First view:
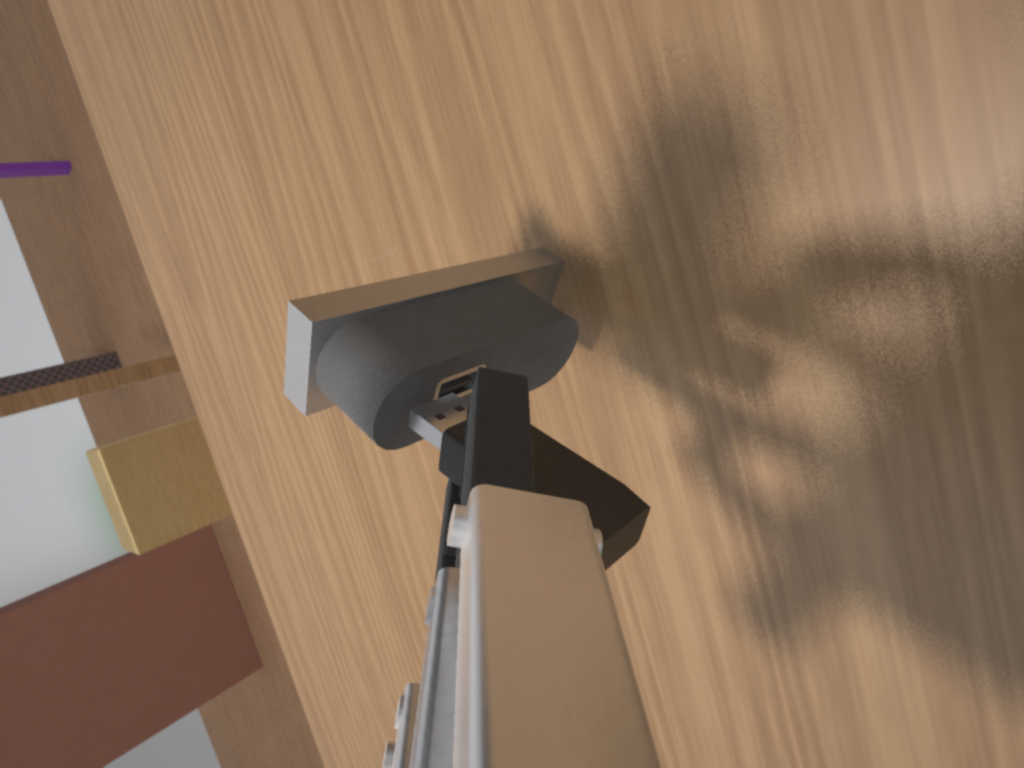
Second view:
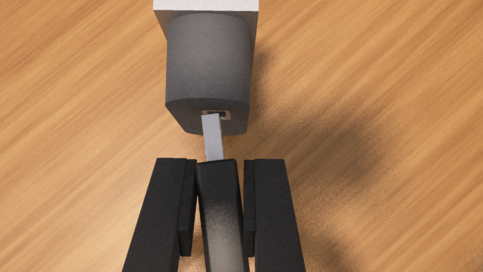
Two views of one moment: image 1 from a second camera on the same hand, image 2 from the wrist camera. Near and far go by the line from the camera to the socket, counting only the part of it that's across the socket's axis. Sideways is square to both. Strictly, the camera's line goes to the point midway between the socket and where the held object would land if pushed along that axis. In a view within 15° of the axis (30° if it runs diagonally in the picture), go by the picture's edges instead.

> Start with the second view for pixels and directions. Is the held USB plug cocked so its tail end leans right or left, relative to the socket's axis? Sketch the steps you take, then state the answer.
Tip at (211, 117)
30 mm back along its center line: (224, 233)
If it were straight, that would be at (209, 234)
The difference has a component of 15.5 px right
At about 3.96 px/mm, that's 15.5 / 3.96 = 3.9 mm
Its tail end leans asin(3.9 / 30) = 7° that way, so its tip points left
Final answer: right
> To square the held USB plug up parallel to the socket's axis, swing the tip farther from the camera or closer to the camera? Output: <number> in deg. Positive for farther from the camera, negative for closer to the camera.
0
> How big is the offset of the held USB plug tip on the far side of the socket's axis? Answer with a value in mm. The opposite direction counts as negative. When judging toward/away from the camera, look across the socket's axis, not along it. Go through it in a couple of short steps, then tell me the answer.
The second view: tip at (211, 117), socket at (216, 115)
The first view: tip at (430, 409), socket at (460, 385)
Let g be the gap along the axis, d the offset away from the second view's camera, and s the offset to the right in the second view
s ≈ -1.5 mm
In the second view it looks 0.6 mm out along the axis: 0.98 g + 0.17 d = 0.6
In the first view it looks 7.9 mm across the axis (down is positive): -0.64 d - 0.76 s = 7.9
Solving: g = 2.4 mm, d = -10.6 mm
Final answer: -10.6
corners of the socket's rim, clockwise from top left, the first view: (440, 383), (482, 368), (477, 386), (436, 402)
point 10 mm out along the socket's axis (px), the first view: (490, 410)
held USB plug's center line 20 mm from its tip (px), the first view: (498, 456)
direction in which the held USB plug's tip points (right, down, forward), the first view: [-0.72, -0.45, 0.53]
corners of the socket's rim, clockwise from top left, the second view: (205, 111), (225, 111), (226, 119), (208, 119)
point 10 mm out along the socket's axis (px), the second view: (216, 150)
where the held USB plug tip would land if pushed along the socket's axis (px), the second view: (211, 108)
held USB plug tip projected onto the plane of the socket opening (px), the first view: (423, 402)
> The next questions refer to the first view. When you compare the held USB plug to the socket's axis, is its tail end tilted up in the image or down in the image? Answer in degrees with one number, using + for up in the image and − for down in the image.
5
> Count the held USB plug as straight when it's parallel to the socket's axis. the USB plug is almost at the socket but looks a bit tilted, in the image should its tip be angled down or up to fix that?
its tip should be angled up.
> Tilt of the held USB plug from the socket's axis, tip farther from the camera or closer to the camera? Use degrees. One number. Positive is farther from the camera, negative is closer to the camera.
5
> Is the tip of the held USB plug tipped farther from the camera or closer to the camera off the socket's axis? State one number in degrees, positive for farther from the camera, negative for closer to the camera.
5
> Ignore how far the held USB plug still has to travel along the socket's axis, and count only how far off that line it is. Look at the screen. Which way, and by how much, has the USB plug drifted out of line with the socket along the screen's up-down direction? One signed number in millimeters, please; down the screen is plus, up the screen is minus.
+8.1 mm
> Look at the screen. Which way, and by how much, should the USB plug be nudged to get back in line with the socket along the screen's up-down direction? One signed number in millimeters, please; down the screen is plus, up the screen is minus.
-8.1 mm
